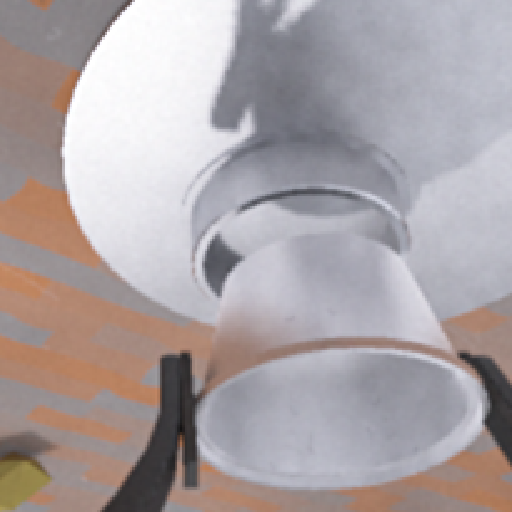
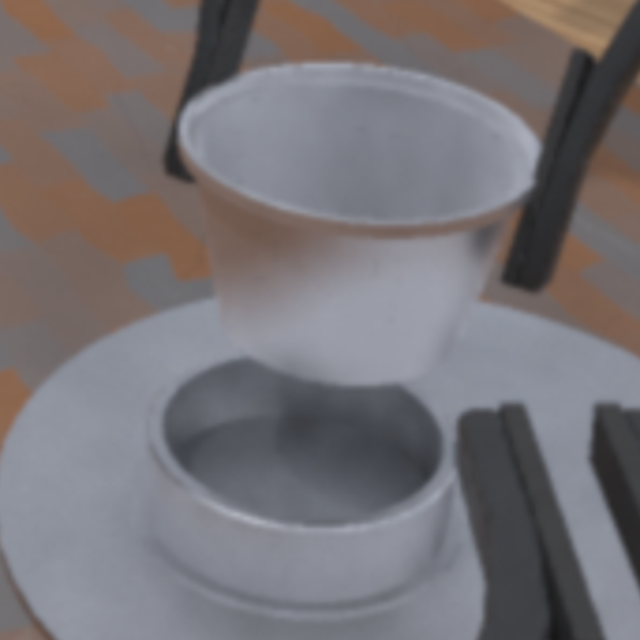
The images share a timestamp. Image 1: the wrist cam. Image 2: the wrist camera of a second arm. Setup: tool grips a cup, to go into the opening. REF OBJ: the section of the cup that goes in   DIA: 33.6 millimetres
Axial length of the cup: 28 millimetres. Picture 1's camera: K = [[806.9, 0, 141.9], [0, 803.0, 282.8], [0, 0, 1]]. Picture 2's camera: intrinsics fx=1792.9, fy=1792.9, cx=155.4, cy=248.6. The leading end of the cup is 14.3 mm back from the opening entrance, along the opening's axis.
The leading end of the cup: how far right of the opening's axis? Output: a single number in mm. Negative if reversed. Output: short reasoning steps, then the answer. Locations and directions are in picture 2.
Leading end at [339, 317], opening at [302, 430]
Gap along the axis ≈ 14.3 mm
Pushed straight in, it lands at [329, 402]
Its miss has a component of 23.5 px right
Scale that way ≈ 7.14 px/mm
Offset = 23.5 / 7.14 = 3.3 mm
=> 3.3

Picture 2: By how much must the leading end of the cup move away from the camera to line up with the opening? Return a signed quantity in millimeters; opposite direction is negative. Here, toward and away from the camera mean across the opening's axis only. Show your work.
Picture 2: leading end at [339, 317], opening at [302, 430]
Picture 1: leading end at [314, 293], opening at [299, 262]
Let g be the gap along the axis, d the offset away from picture 2's camera, and s the offset to the right in picture 2
s ≈ 3.3 mm
In picture 2 it looks 16.1 mm out along the axis: 0.82 g + 0.57 d = 16.1
In picture 1 it looks 5.9 mm out along the axis: 0.78 g - 0.62 d - 0.12 s = 5.9
Solving: g = 14.2 mm, d = 7.8 mm
=> -7.8

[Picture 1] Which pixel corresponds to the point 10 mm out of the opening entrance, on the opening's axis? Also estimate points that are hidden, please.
[305, 302]

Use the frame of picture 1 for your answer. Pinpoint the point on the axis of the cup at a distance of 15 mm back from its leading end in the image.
[324, 362]

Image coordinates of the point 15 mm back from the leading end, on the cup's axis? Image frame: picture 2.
[350, 223]

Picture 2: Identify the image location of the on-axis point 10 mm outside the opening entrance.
[309, 370]

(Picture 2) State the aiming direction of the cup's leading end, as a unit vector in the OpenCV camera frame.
[-0.05, 0.87, 0.49]

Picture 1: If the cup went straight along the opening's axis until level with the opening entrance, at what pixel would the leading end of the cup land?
[305, 235]
